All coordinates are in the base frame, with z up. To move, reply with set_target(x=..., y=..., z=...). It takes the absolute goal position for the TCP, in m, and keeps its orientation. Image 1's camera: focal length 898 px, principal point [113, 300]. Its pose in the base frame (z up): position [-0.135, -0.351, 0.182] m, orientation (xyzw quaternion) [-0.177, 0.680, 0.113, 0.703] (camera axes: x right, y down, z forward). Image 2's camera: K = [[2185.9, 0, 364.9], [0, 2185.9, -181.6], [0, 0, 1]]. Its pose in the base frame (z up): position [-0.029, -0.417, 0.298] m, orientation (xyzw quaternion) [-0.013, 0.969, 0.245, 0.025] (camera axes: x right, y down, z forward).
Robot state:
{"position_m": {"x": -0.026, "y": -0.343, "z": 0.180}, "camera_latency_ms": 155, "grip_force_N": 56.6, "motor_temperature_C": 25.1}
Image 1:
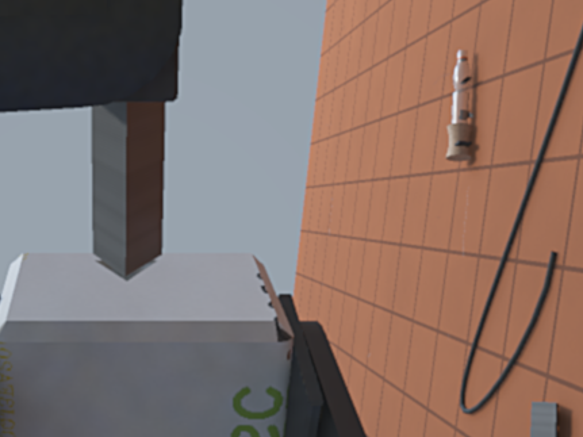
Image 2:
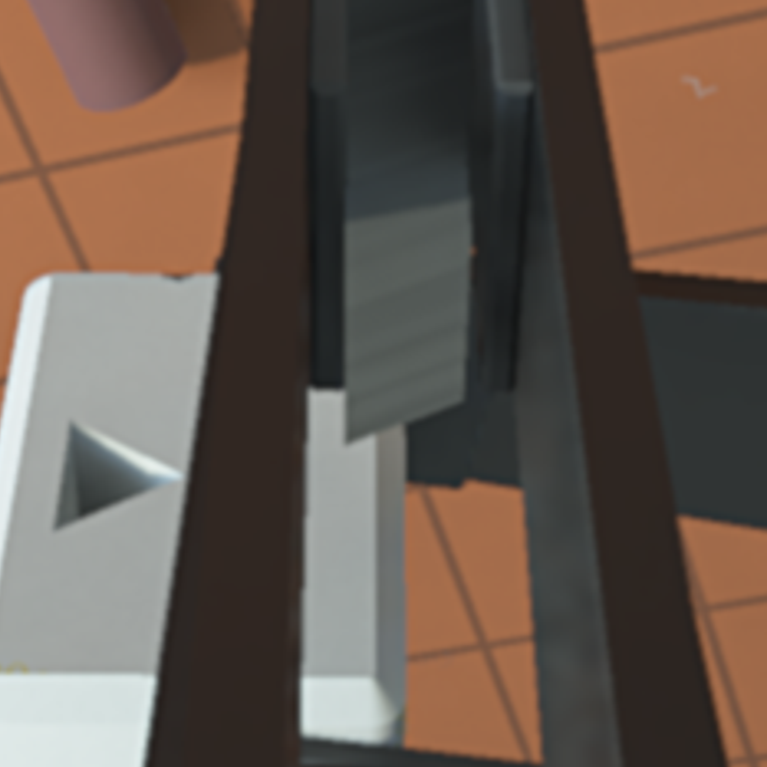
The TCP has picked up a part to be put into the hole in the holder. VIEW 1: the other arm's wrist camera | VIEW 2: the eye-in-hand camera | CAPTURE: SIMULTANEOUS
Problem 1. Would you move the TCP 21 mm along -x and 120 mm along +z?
set_target(x=-0.047, y=-0.343, z=0.300)
